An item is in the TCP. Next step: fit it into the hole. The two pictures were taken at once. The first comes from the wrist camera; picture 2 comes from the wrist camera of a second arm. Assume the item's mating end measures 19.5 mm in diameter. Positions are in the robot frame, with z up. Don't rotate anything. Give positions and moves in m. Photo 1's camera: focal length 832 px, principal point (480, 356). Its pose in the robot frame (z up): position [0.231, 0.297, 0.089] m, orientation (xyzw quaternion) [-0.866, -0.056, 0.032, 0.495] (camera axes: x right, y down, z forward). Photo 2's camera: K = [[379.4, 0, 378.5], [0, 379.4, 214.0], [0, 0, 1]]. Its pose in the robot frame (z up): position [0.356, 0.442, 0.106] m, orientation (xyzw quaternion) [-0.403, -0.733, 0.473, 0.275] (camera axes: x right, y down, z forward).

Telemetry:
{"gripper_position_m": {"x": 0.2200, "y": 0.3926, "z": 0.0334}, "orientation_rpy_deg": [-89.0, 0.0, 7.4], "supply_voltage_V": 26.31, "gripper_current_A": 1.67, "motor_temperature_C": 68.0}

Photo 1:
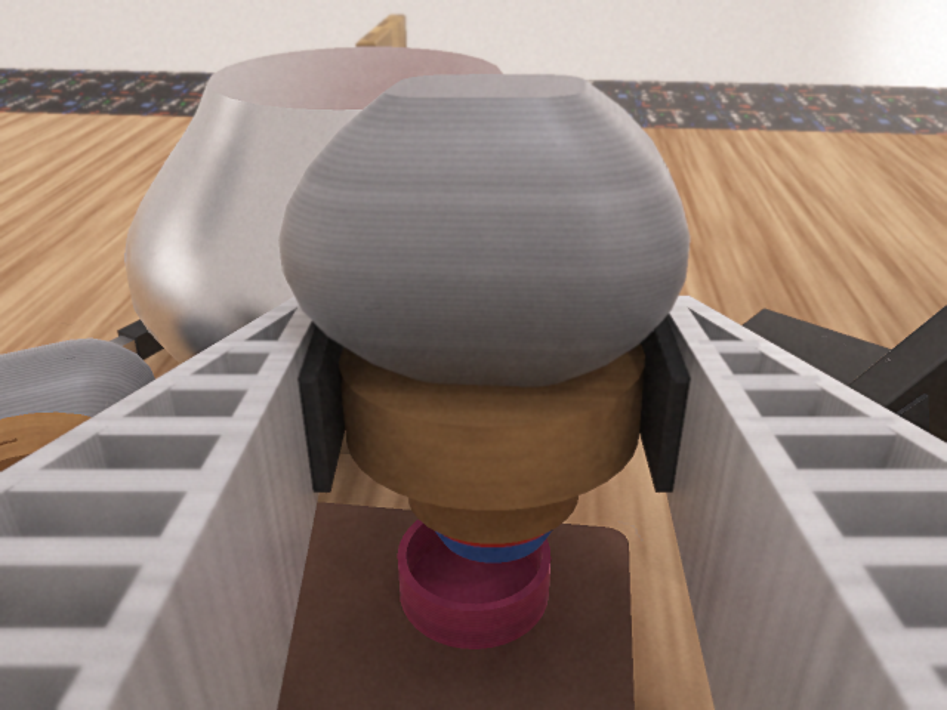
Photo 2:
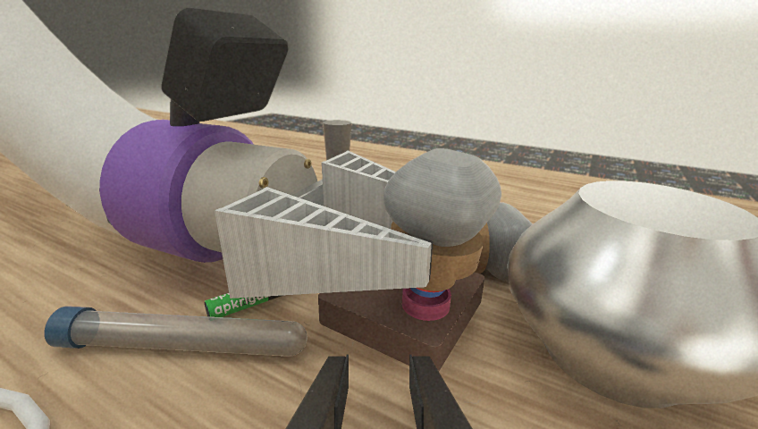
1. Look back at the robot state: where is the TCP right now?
{"x": 0.2200, "y": 0.3926, "z": 0.0334}
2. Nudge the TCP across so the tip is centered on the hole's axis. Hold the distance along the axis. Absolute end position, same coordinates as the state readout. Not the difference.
{"x": 0.2173, "y": 0.3921, "z": 0.0334}
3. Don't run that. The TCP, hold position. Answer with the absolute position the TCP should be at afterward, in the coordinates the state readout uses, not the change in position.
{"x": 0.2200, "y": 0.3926, "z": 0.0334}
